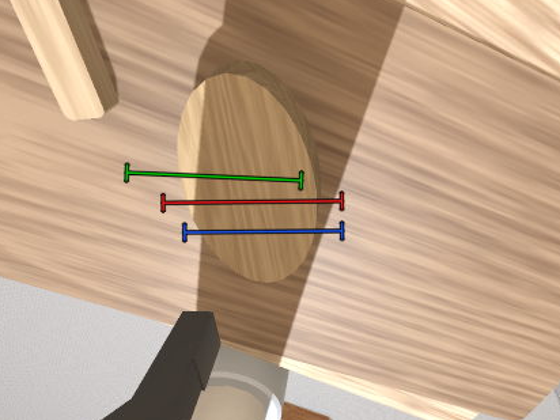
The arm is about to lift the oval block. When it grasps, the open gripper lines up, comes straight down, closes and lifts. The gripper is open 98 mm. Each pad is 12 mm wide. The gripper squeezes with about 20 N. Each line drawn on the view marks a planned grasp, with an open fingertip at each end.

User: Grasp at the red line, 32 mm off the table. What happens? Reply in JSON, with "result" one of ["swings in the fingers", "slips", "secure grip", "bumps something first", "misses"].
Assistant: {"result": "misses"}
